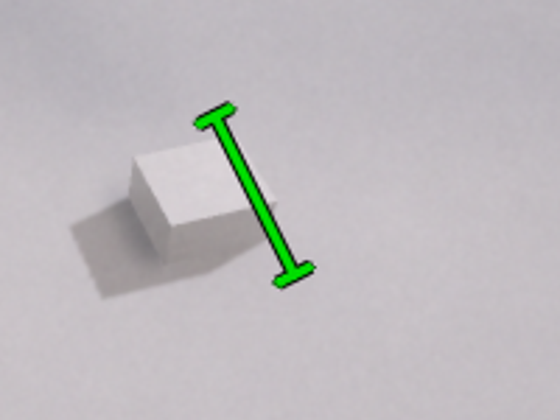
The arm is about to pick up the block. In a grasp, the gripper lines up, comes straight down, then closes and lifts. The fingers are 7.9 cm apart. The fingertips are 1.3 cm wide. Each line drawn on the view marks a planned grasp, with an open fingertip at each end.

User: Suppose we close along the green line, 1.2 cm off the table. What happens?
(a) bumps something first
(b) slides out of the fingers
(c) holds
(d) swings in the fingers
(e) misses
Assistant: c
